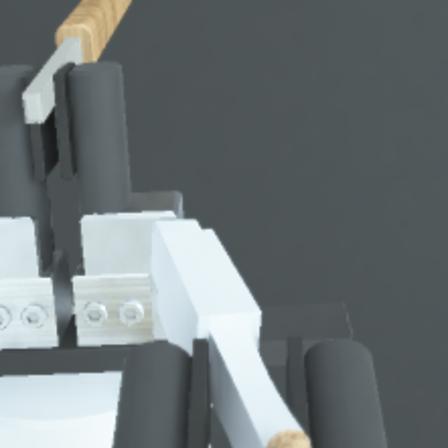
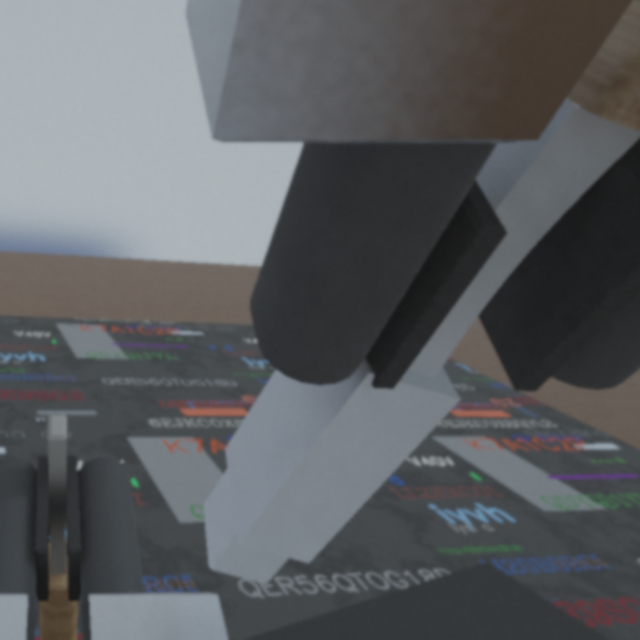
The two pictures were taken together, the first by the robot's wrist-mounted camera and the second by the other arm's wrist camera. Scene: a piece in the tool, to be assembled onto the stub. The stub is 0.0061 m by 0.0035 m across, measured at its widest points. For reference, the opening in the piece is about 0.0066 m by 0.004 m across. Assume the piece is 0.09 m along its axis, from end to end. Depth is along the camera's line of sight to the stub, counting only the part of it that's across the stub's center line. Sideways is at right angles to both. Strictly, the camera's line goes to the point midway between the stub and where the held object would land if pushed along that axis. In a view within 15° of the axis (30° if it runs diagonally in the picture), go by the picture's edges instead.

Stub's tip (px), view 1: (32, 109)
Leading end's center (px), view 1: (173, 246)

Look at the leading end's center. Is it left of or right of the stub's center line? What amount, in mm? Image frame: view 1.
Right, 35.7 mm
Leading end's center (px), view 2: (233, 542)
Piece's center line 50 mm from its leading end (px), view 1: (239, 387)
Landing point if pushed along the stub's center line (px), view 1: (175, 233)
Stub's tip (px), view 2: (57, 424)
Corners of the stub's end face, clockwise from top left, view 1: (22, 96), (38, 95), (42, 123), (25, 124)
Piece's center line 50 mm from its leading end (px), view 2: (429, 284)

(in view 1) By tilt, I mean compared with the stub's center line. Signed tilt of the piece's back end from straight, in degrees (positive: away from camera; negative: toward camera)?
-7°

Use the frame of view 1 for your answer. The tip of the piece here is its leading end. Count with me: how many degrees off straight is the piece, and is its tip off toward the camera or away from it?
7 degrees, away from the camera.

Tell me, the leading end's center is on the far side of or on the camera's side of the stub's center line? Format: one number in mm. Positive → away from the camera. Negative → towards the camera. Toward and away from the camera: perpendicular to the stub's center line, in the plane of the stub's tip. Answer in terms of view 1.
14.9

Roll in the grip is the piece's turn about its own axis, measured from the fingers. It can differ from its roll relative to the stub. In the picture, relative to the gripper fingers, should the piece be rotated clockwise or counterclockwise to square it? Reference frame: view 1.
It should be rotated counterclockwise.
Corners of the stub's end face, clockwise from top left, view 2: (48, 413), (65, 413), (65, 436), (48, 436)
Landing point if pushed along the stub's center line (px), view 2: (227, 563)
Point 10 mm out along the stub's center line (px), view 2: (56, 388)

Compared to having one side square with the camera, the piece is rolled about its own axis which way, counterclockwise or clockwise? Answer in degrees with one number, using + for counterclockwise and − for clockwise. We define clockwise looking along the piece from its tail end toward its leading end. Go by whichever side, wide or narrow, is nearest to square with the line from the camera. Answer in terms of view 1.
-25

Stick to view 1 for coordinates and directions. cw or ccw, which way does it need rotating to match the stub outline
ccw

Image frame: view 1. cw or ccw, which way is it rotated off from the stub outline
cw

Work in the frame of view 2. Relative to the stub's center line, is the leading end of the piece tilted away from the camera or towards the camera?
Towards

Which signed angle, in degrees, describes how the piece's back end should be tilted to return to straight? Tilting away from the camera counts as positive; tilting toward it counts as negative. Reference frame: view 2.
-3°

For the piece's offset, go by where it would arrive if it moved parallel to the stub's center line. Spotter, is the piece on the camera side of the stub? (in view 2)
Yes

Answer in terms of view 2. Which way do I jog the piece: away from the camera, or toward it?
away
